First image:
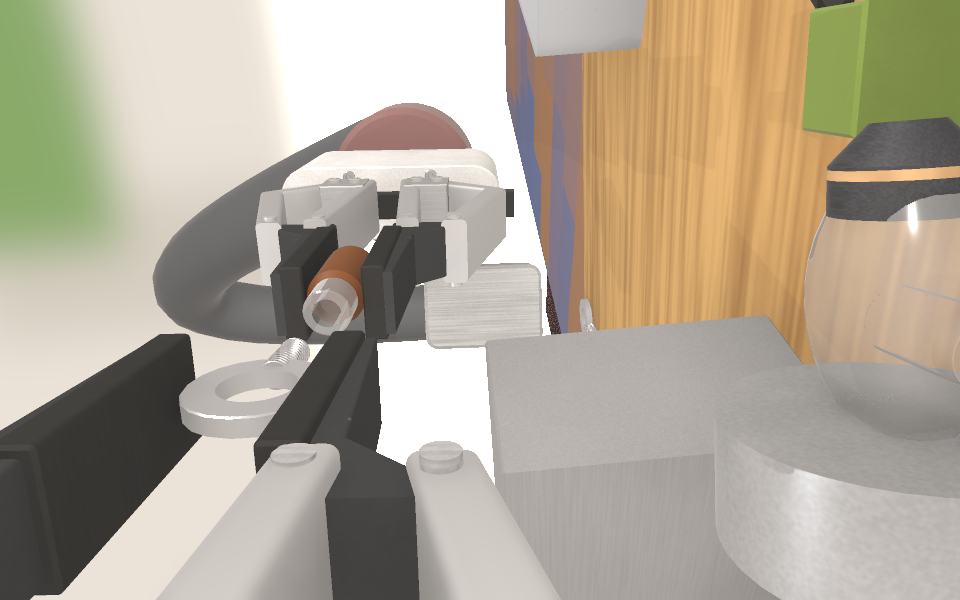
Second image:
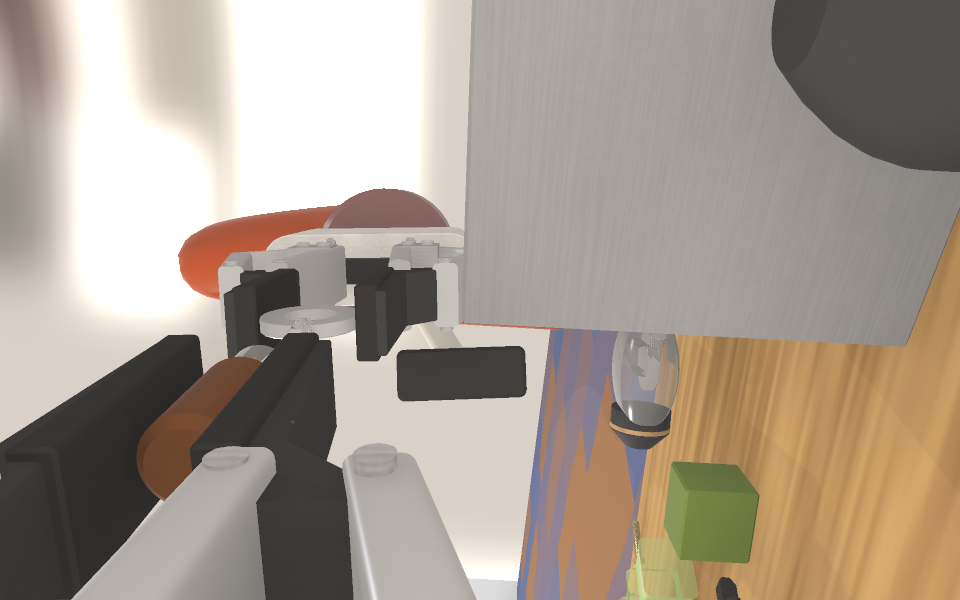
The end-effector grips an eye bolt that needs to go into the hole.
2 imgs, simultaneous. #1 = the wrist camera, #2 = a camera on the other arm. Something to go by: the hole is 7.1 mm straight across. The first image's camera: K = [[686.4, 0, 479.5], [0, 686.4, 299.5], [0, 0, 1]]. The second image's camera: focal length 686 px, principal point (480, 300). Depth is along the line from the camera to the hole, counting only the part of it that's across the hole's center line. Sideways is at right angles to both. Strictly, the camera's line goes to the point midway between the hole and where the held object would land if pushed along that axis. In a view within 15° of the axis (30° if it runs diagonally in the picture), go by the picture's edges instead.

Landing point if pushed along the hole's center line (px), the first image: (324, 304)
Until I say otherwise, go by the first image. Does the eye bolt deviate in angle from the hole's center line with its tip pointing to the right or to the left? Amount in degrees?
Right, 4°
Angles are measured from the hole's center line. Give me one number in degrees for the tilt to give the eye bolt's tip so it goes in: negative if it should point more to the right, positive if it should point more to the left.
+4°
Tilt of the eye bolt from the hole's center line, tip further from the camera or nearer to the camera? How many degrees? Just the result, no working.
Further, 1°
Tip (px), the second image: (295, 341)
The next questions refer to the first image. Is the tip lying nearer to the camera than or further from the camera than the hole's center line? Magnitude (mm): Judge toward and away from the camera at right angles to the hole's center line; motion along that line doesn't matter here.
Nearer, 2 mm
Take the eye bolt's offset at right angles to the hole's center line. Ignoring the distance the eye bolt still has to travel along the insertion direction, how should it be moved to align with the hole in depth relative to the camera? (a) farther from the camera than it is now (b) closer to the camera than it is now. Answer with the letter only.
a
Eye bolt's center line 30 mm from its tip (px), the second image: (315, 313)
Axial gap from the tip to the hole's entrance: 28 mm
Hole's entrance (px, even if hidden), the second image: (261, 373)
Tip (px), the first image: (296, 350)
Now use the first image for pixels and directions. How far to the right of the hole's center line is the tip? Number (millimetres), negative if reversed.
-2
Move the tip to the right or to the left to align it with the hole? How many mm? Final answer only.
Right, 2 mm
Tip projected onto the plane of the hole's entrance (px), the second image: (261, 385)
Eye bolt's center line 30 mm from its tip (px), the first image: (237, 418)
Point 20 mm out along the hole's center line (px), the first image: (307, 346)
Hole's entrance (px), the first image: (326, 313)
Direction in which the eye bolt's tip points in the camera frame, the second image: [0.08, 0.19, -0.98]
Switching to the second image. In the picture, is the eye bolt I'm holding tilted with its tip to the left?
No
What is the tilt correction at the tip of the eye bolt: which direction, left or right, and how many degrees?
Left, 3°
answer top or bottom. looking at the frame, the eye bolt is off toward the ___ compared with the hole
bottom
